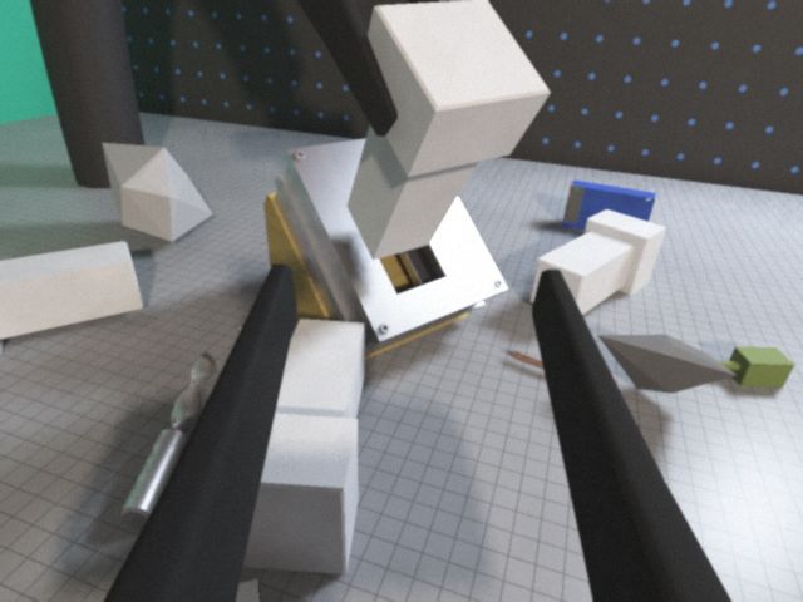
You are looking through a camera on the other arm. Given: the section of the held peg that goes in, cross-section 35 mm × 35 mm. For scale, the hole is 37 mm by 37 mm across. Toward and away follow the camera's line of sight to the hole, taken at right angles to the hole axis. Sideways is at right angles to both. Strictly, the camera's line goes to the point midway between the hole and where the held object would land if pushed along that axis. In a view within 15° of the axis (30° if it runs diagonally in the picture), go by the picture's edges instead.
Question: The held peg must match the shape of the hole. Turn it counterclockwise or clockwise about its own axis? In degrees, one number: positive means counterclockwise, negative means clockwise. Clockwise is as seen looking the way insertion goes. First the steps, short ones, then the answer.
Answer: Across its tip, its midline runs from (360, 233) to (413, 219)
Matched to the hole, that would run from (361, 235) to (412, 218)
So it's rolled about 4° clockwise
=> +4
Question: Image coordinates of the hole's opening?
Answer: (408, 256)
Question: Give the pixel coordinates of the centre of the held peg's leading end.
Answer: (388, 226)
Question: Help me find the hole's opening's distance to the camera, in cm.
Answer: 30.1 cm
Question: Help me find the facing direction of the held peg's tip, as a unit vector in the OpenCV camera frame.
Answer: [-0.27, 0.43, 0.86]
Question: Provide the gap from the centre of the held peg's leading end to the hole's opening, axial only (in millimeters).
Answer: 18.0
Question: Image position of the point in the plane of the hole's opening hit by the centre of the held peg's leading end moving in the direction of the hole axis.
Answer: (375, 241)
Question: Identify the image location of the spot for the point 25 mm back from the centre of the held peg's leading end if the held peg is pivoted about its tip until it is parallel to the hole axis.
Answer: (408, 202)
